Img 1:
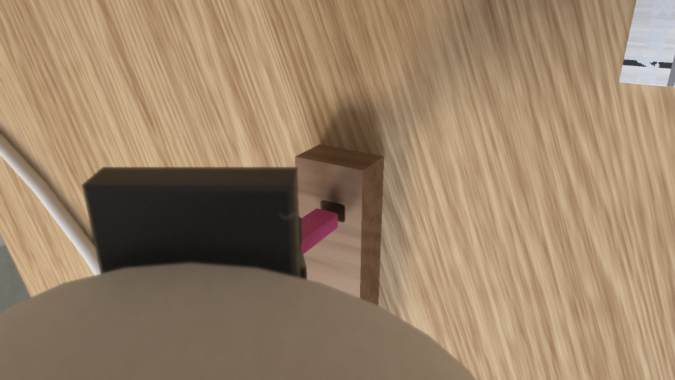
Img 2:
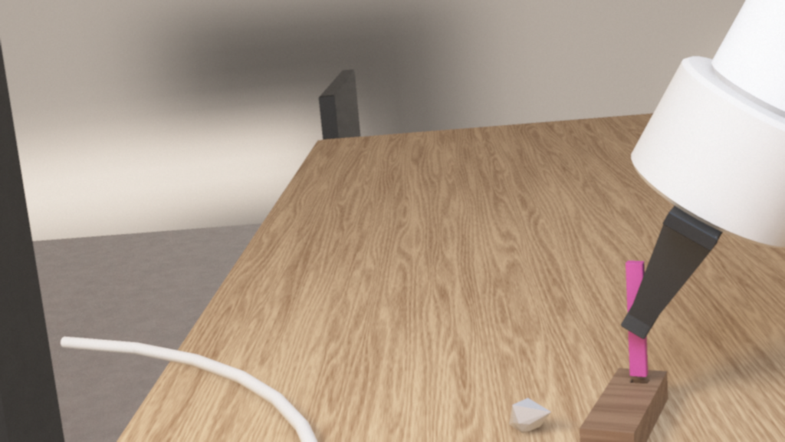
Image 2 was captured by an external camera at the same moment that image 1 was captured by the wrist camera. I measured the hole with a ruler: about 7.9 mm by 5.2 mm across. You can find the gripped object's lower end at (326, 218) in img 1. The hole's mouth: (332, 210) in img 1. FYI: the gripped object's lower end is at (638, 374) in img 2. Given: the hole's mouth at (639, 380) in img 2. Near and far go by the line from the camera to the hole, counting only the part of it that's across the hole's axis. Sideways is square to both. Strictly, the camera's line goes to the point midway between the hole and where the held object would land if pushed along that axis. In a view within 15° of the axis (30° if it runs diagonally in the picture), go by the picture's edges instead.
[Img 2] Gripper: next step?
Shift the gripped object 1 mm farther from the camera. Then push it straight in.
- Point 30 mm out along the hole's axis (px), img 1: (270, 255)
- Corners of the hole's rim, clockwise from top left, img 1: (320, 199), (344, 205), (344, 221), (321, 215)
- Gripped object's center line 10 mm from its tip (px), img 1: (307, 231)
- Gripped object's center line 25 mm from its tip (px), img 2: (637, 321)
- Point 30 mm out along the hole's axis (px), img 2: (637, 317)
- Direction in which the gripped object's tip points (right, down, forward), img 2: [0.08, 0.97, 0.21]
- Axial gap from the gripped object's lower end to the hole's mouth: 3 mm
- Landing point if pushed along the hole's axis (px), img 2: (639, 381)
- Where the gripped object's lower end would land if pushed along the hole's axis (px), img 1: (332, 213)
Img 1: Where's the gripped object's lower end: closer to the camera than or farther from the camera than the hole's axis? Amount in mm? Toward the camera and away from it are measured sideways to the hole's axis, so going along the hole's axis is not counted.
1 mm farther
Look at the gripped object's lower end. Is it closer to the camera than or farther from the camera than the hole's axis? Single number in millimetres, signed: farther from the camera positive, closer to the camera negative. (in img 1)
+1
